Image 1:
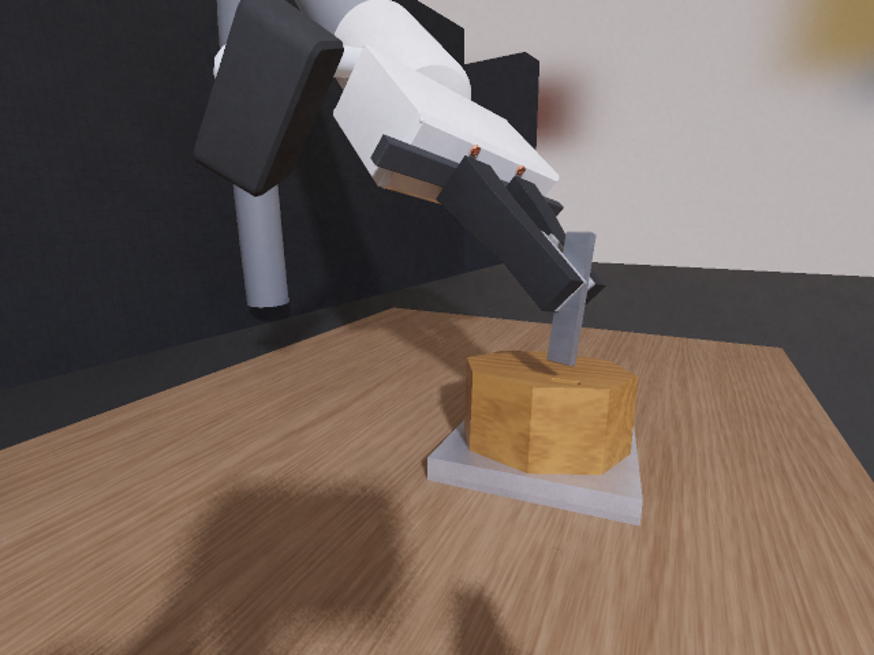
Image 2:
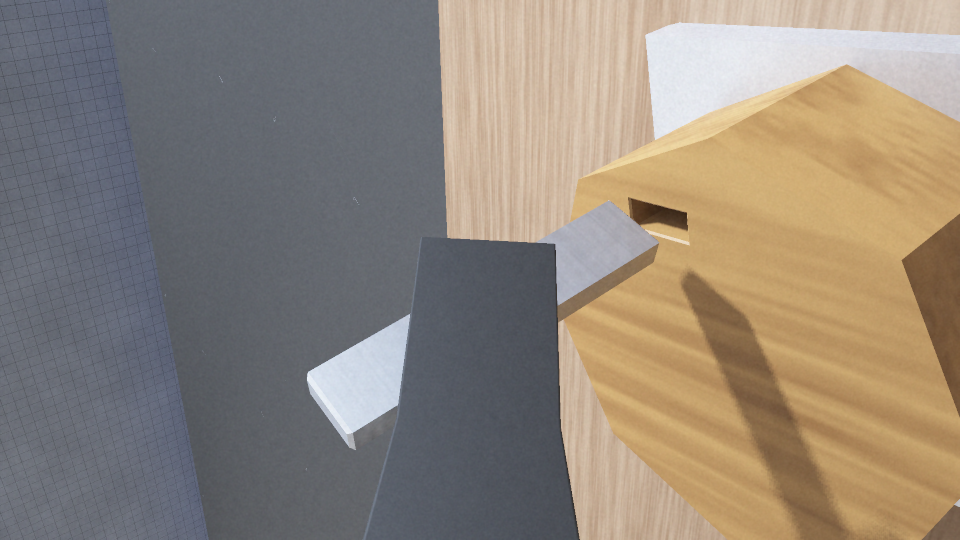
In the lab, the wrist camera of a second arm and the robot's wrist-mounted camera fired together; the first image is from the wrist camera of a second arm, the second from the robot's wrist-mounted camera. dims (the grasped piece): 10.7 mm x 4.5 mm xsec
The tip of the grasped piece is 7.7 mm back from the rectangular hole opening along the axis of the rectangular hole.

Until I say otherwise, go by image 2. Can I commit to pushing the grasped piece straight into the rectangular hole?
No. Swing the grasped piece's back end 6 deg towards the camera, pivoting on its tip. Roll it 25 deg counterclockwise, as seen from its back end. Shift the grasped piece 0.7 mm down in the image and 3.0 mm away from the camera. Then guide it straight in.
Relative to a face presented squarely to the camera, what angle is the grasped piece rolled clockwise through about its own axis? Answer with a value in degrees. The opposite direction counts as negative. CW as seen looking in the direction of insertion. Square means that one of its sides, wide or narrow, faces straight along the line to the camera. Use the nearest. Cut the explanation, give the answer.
-30
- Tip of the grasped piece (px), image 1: [560, 363]
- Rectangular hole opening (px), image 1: [565, 381]
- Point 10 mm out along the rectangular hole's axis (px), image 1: [566, 357]
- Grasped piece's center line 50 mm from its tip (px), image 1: [579, 240]
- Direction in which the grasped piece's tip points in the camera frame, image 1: [-0.12, 0.99, 0.11]
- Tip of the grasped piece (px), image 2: [633, 229]
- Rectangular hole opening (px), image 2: [657, 220]
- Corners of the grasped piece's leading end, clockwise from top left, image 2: [613, 203], [658, 241], [654, 256], [610, 218]
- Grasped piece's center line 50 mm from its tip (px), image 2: [351, 398]
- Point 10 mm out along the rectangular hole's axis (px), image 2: [615, 245]
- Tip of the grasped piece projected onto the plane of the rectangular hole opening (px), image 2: [667, 210]
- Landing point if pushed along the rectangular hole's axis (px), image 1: [559, 381]
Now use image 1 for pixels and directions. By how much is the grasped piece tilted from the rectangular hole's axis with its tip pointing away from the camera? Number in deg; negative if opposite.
-3
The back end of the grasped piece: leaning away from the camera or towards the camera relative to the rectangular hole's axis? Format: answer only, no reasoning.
Away
